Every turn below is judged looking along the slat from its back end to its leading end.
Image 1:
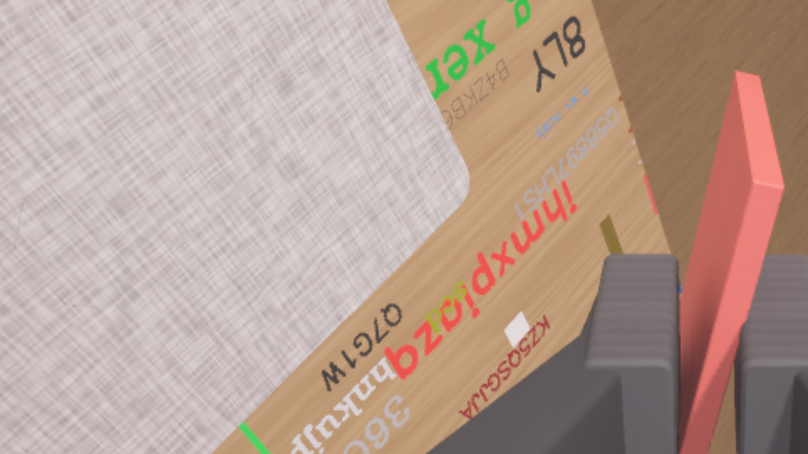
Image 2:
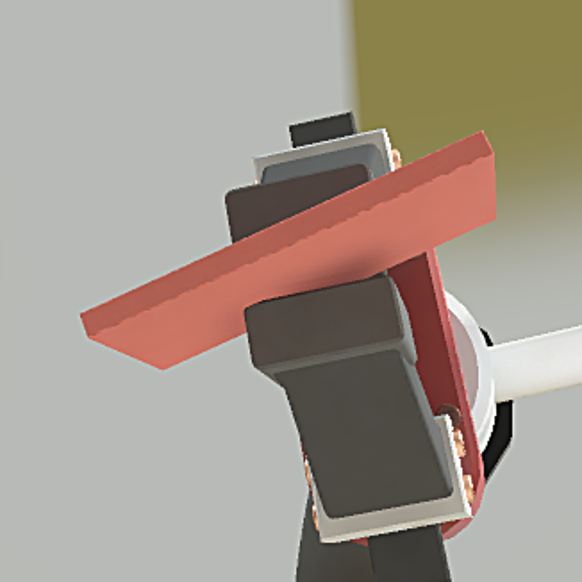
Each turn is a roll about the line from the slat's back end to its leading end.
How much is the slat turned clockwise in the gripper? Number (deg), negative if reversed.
13
